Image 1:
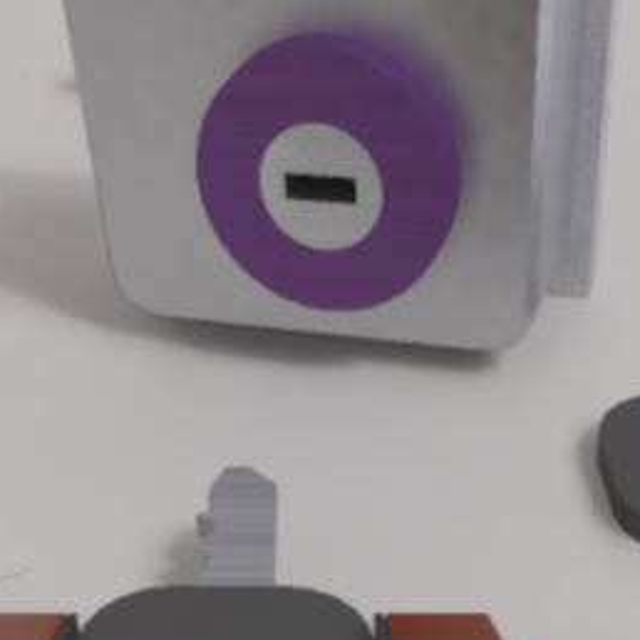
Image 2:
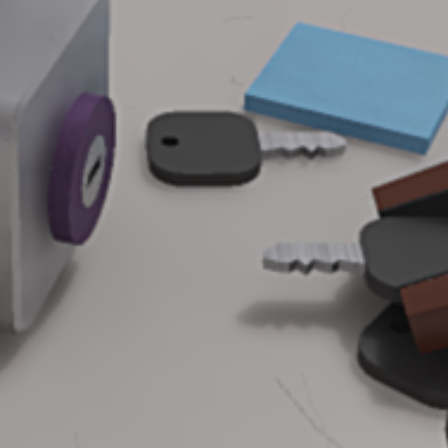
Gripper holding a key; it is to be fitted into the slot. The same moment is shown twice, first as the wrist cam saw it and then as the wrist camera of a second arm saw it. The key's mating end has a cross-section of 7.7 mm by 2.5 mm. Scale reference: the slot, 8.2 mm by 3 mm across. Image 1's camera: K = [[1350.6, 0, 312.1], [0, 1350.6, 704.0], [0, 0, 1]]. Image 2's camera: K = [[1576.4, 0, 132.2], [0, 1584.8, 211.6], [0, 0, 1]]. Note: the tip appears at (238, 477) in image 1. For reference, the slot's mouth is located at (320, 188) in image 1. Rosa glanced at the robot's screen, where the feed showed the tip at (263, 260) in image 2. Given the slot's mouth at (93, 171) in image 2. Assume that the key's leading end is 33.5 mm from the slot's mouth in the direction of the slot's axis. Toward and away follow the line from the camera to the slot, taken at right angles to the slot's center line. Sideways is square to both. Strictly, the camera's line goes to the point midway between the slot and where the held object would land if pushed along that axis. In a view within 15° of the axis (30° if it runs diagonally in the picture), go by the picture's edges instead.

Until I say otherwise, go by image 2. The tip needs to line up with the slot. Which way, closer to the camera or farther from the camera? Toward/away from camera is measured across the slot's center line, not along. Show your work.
Image 2: tip at (263, 260), slot at (93, 171)
Image 1: tip at (238, 477), slot at (320, 188)
Let g be the gap along the axis, d the offset away from image 2's camera, and s the offset downward in image 2
s ≈ 10.2 mm
In image 2 it looks 34.8 mm out along the axis: 0.97 g + 0.25 d = 34.8
In image 1 it looks 9.9 mm across the axis (right is positive): 1.0 d + 0.02 s = 9.9
Solving: g = 33.4 mm, d = 9.7 mm
Answer: Closer

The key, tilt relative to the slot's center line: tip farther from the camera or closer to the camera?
Closer

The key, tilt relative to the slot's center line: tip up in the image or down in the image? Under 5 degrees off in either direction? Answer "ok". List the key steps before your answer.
Tip at (263, 260)
30 mm back along its center line: (420, 259)
If it were straight, that would be at (420, 292)
The difference has a component of 32.1 px up in the image
At about 5.35 px/mm, that's 32.1 / 5.35 = 6.0 mm
Its rear end leans asin(6.0 / 30) = 12° that way, so its tip points down in the image
Answer: Down

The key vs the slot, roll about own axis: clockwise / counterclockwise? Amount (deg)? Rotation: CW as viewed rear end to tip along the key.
4 degrees clockwise
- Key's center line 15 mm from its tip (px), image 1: (231, 573)
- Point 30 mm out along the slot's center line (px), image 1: (218, 327)
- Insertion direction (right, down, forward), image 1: [0.31, -0.68, 0.66]
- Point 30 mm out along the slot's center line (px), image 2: (248, 201)
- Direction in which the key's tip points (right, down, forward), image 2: [-1.00, 0.01, -0.02]
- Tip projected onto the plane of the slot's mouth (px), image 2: (95, 226)
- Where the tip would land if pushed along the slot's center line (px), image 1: (342, 310)

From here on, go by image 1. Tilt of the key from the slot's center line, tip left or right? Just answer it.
Left

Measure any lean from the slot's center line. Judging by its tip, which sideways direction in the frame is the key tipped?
Left
